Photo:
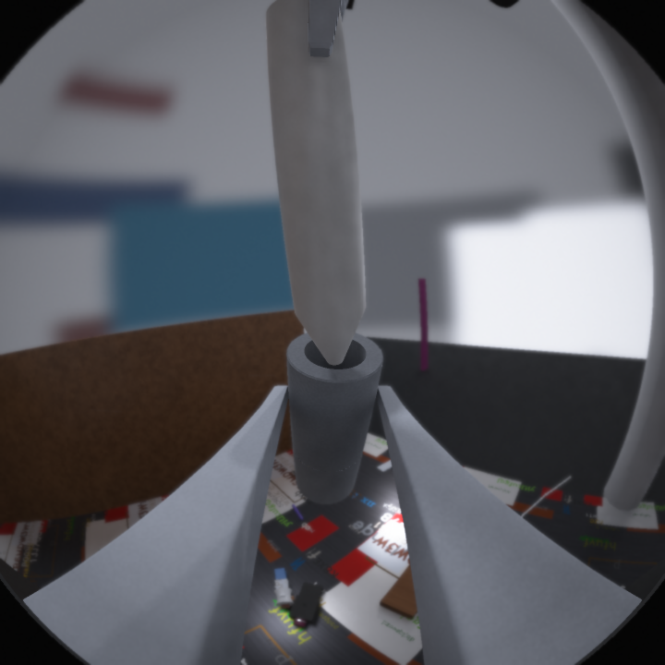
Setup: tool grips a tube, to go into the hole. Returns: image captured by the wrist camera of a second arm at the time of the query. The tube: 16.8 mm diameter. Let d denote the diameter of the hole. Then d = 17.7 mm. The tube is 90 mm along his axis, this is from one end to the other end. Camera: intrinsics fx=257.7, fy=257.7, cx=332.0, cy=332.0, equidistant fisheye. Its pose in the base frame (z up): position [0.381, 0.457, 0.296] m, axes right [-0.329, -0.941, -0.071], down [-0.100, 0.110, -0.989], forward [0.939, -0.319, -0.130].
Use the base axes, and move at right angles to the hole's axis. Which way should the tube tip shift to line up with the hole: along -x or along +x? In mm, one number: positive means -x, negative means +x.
-5.3
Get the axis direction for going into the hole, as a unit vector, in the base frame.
[0.37, 0.00, -0.93]
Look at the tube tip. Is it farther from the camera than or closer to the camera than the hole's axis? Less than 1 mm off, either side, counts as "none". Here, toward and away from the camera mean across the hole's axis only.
Closer
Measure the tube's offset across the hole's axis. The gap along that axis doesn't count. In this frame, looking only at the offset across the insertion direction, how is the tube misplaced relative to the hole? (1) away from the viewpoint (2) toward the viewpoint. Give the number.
2
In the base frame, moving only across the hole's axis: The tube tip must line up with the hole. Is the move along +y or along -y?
-y
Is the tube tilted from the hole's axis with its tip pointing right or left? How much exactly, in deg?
Right, 8 deg
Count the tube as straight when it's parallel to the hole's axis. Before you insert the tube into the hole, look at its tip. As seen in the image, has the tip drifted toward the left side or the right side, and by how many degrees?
The right side, 8 degrees
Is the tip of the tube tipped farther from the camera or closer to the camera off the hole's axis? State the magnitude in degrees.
Farther, 1 deg
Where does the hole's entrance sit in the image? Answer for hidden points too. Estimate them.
(335, 350)
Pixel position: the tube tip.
(335, 360)
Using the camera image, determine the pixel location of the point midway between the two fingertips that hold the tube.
(319, 75)
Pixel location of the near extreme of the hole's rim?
(333, 369)
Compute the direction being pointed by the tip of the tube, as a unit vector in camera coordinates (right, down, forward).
[0.08, 0.88, 0.48]
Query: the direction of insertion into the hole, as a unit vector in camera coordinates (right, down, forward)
[-0.06, 0.88, 0.47]
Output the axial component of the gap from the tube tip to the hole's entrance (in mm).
0.9 mm
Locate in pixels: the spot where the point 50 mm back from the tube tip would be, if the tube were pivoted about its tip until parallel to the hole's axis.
(349, 152)
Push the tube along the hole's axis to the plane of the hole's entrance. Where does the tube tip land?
(334, 363)
